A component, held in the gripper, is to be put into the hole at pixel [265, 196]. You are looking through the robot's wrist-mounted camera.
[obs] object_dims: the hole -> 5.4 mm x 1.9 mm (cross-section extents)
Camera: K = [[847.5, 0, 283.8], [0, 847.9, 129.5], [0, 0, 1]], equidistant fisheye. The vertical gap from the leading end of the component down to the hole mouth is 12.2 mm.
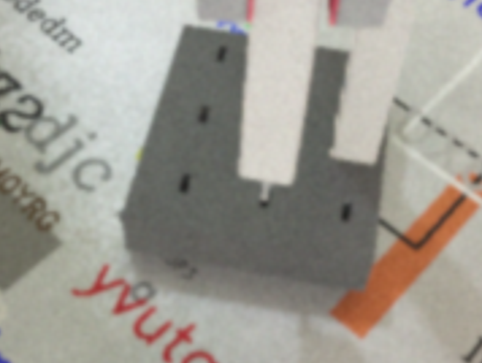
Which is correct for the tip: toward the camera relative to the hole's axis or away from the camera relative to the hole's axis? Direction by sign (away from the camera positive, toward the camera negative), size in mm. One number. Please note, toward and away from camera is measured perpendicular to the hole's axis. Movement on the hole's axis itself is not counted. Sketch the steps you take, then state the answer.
Tip at (266, 191), hole at (265, 196)
Gap along the axis ≈ 12.2 mm
Pushed straight in, it lands at (262, 221)
Its miss has a component of 25.1 px toward the camera
Scale that way ≈ 3.69 px/mm
Offset = 25.1 / 3.69 = 6.8 mm
Answer: -6.8

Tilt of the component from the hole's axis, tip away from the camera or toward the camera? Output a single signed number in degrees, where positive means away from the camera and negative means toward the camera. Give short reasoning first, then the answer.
If it were straight, the component would be seen about 35° from end-on
It's seen about 34° from end-on
Its rear end leans 35 - 34 = 1° toward the camera, so its tip points away from the camera
Answer: 1

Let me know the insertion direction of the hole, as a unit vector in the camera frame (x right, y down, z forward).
[-0.08, 0.62, 0.78]

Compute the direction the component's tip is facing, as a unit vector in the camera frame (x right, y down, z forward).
[-0.08, 0.62, 0.78]

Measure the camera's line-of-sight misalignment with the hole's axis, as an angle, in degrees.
34
